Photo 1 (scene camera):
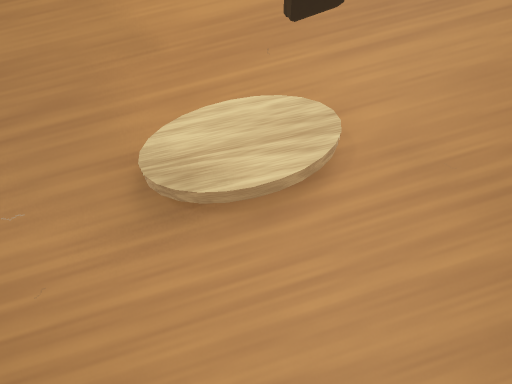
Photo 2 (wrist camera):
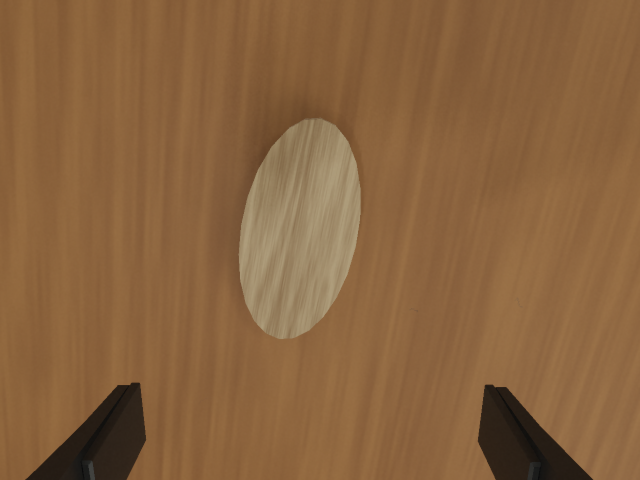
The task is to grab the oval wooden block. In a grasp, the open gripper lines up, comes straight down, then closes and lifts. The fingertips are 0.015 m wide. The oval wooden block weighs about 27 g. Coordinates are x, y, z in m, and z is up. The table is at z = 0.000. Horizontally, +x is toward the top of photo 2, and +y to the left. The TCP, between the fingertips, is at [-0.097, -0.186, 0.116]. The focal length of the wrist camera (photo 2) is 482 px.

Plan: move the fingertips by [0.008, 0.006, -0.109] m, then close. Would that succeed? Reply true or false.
true

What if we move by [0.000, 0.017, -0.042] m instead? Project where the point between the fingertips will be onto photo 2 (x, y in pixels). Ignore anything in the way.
[256, 324]

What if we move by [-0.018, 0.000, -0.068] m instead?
[314, 336]

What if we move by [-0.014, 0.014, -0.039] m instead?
[268, 369]

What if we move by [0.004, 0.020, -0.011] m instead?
[226, 369]
